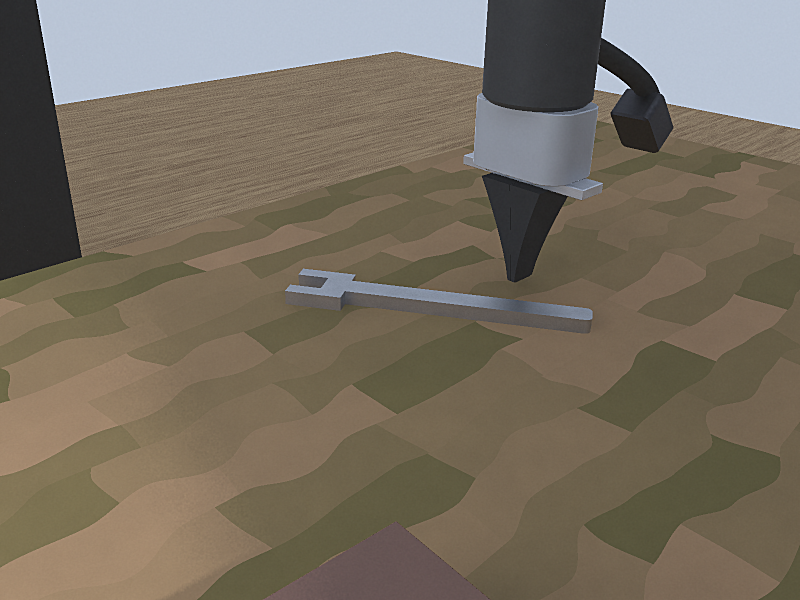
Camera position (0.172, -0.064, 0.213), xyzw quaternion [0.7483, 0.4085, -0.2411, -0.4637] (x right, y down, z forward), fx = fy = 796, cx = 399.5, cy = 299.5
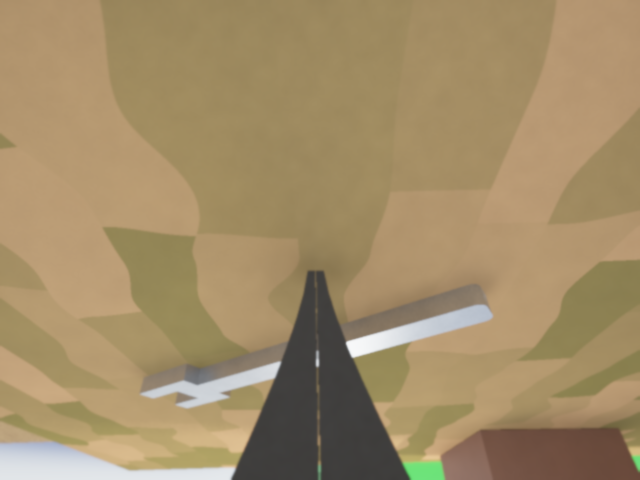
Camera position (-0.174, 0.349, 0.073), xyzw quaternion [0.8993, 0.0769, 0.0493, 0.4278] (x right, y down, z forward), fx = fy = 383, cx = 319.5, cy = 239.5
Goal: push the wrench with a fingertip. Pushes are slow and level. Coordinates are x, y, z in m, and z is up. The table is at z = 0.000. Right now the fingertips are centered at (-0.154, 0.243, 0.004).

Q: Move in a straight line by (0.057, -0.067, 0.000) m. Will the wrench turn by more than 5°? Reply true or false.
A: true
